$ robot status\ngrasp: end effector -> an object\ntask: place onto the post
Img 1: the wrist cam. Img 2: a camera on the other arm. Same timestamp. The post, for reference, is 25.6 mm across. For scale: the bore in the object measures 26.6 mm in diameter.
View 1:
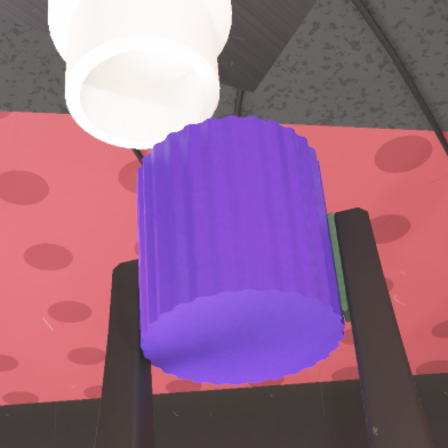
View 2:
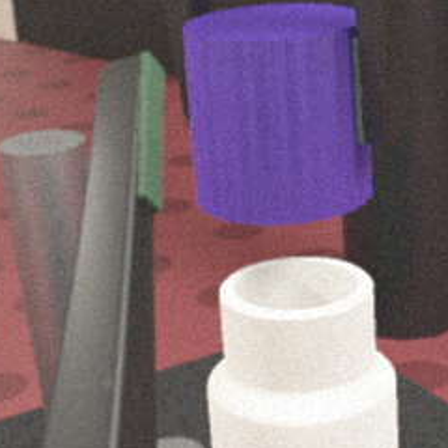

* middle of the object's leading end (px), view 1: [227, 179]
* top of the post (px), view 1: [143, 99]
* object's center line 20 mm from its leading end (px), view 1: [236, 279]
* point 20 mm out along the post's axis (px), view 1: [146, 195]
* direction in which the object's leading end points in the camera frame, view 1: [-0.04, -0.88, 0.47]
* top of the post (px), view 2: [295, 284]
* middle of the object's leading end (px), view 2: [284, 194]
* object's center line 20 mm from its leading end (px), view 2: [277, 85]
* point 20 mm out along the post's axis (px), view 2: [289, 171]
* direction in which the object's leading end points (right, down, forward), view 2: [0.06, 0.95, 0.30]
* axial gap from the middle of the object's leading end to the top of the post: 10 mm
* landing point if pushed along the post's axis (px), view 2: [287, 249]
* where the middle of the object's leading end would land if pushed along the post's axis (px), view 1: [223, 133]
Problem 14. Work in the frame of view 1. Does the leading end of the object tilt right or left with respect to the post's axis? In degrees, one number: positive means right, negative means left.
0
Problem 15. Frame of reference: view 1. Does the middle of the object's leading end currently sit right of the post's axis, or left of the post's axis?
right
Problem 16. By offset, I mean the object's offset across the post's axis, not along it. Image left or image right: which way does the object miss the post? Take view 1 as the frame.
Image right
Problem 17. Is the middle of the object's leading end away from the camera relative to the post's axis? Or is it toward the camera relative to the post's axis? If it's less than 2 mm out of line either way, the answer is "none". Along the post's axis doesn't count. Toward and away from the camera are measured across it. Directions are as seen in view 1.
away
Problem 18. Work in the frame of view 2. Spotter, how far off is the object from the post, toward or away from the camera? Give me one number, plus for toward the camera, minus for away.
-16 mm
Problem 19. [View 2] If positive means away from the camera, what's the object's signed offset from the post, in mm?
+16 mm
